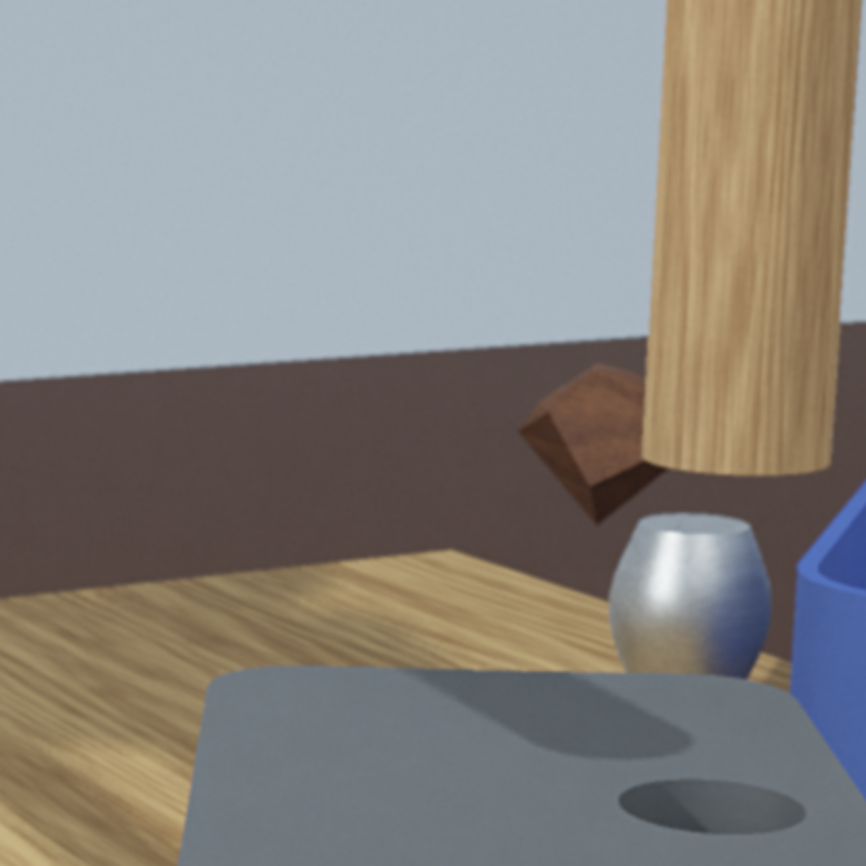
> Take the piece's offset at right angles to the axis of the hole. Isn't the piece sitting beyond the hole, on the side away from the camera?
Yes
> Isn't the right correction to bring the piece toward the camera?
Yes
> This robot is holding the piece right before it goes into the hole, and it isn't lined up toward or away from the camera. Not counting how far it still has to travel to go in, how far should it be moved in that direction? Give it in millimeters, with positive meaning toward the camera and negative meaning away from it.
+3.8 mm
